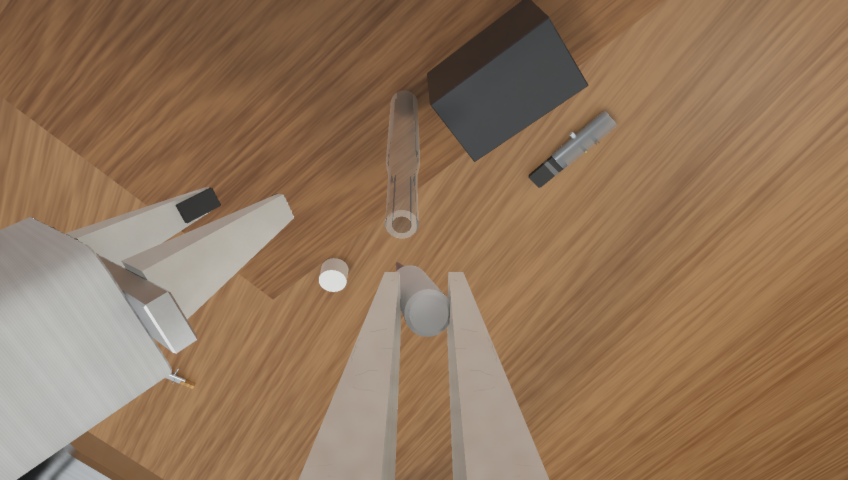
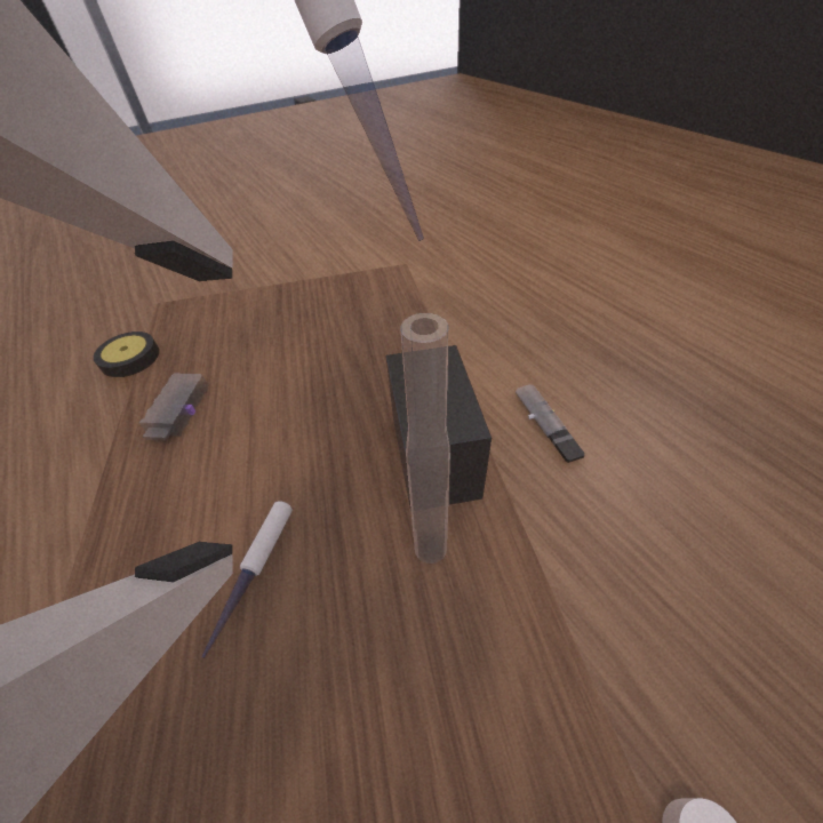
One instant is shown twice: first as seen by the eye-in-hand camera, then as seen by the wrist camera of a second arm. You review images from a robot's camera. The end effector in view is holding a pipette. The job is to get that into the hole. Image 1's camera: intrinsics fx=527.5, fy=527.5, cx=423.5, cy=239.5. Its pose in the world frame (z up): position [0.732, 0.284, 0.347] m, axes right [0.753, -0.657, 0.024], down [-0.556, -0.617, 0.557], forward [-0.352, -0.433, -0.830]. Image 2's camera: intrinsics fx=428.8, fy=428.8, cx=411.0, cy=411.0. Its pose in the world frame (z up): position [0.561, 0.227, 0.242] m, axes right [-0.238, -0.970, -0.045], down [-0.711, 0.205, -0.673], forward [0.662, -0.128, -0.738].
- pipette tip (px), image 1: (397, 264)
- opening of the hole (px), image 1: (401, 225)
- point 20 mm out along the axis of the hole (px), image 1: (401, 254)
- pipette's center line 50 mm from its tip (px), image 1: (414, 290)
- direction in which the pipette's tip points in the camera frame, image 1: [-0.14, -0.09, 0.99]
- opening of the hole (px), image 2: (424, 326)
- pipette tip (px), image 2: (421, 239)
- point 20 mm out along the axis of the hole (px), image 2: (422, 258)
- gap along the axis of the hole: 25 mm
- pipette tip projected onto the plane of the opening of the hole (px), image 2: (424, 329)
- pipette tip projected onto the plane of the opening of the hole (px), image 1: (398, 226)

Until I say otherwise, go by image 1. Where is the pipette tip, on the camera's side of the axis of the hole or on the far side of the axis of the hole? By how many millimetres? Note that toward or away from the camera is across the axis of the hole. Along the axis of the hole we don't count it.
far side, 1 mm

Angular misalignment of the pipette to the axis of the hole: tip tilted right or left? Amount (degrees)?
left, 5°

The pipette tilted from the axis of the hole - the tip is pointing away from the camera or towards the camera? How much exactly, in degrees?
away, 29°
